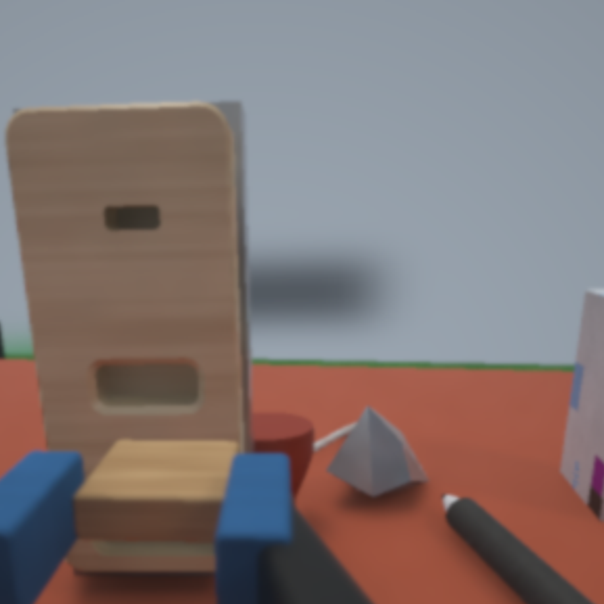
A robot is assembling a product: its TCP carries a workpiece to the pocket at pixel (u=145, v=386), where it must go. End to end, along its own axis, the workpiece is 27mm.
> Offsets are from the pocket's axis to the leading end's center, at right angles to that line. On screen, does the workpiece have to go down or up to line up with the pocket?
Up
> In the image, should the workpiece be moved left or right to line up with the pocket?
Left
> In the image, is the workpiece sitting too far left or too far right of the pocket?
Right
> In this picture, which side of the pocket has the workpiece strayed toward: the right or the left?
It has strayed toward the right.
